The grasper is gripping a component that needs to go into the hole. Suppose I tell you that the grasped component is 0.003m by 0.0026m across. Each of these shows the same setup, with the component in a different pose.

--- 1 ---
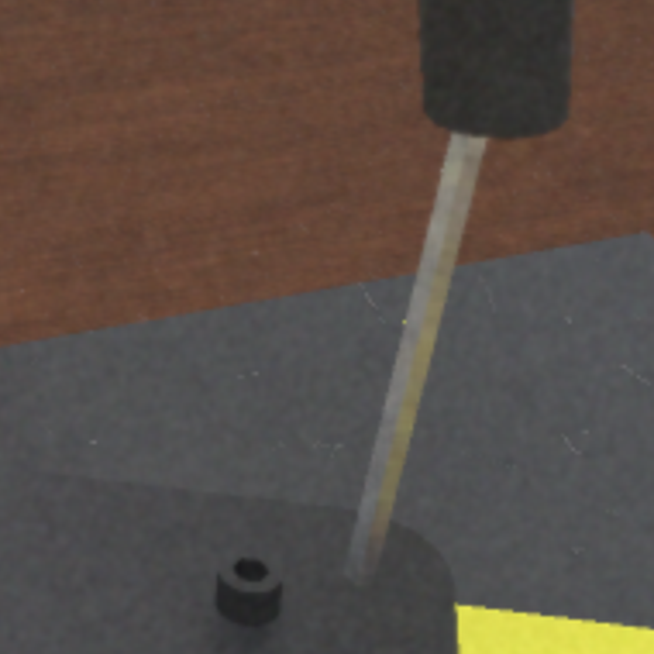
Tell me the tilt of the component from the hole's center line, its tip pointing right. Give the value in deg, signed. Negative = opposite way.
-6
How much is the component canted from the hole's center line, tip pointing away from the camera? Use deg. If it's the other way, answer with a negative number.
1
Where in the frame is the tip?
(358, 574)
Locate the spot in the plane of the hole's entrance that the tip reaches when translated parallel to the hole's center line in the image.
(357, 584)

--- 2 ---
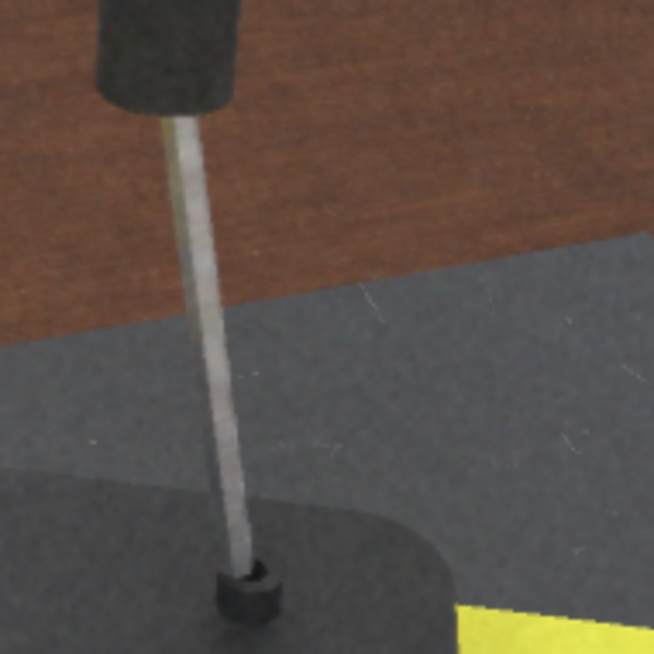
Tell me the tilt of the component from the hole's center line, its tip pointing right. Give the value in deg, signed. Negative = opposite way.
10
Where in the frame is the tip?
(237, 568)
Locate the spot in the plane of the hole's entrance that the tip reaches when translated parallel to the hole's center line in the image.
(237, 571)

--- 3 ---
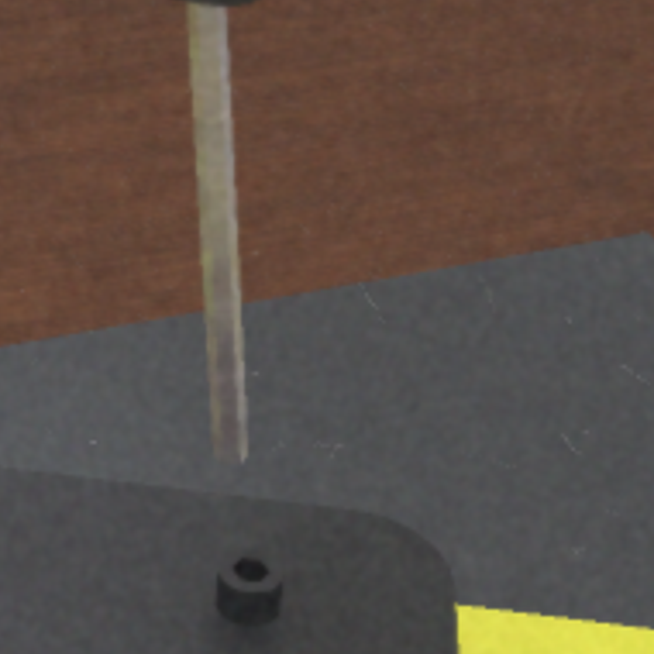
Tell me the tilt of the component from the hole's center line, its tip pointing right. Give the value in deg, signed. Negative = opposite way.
6
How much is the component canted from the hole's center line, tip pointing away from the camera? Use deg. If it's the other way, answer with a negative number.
3
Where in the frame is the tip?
(230, 456)
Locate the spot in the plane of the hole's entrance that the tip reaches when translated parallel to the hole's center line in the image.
(224, 542)

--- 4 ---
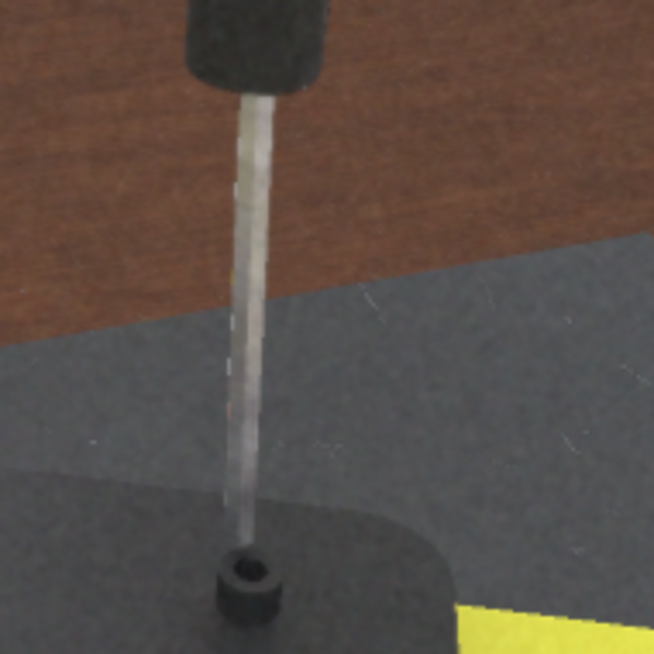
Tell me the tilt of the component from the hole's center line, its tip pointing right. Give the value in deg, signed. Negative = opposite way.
2
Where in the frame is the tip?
(237, 537)
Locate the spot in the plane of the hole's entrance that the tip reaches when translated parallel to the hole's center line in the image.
(237, 544)

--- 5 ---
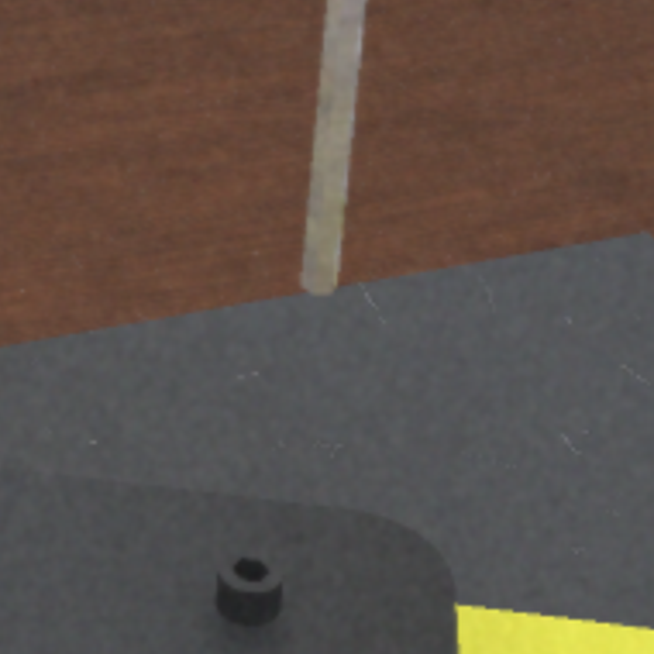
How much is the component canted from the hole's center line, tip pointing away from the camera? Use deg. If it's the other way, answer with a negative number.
2
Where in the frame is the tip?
(318, 286)
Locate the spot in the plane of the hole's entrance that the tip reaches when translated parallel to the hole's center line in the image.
(291, 576)

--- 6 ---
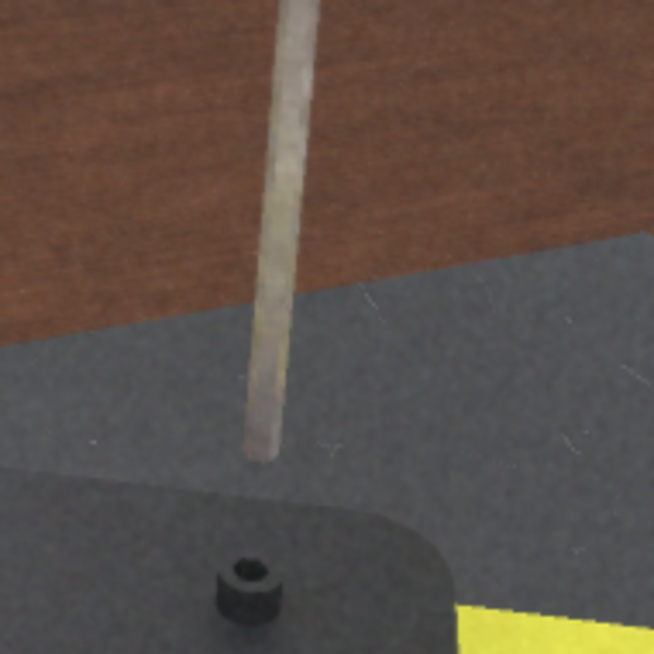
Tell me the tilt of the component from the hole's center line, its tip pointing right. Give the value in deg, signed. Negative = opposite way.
0
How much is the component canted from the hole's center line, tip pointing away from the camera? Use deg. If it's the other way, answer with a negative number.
0
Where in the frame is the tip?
(260, 454)
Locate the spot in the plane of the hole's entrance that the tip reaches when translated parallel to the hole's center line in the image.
(250, 570)

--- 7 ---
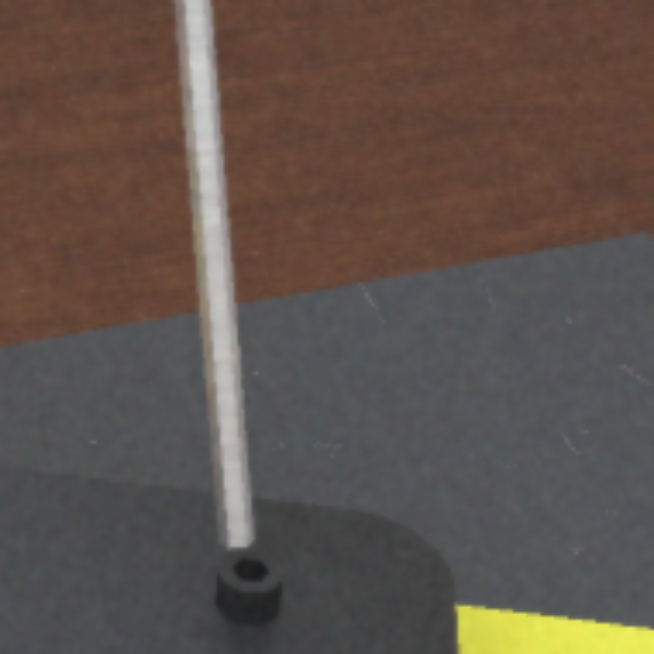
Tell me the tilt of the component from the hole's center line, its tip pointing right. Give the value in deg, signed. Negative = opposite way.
9
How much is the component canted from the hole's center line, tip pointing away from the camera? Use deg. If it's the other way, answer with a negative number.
-18
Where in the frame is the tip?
(236, 543)
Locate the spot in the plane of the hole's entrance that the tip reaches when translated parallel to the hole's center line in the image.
(234, 575)

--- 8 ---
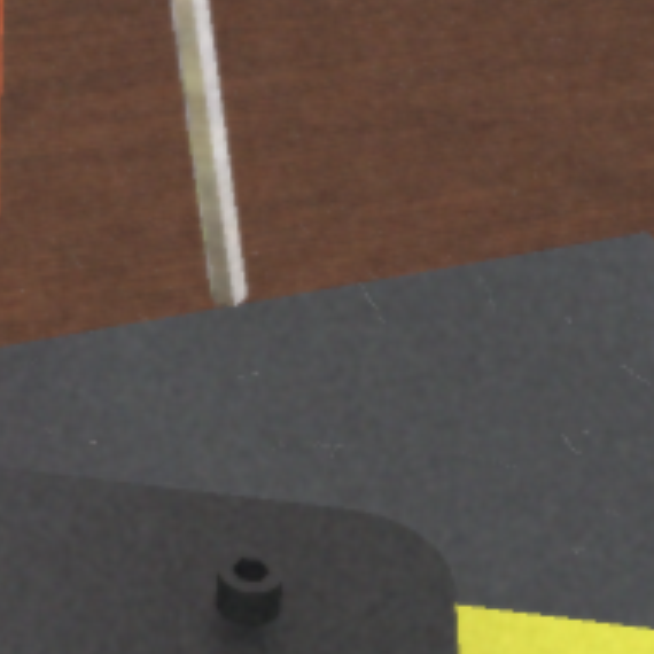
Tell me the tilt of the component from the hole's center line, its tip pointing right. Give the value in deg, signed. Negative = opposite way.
10
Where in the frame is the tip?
(229, 297)
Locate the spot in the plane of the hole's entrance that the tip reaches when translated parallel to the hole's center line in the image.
(208, 565)
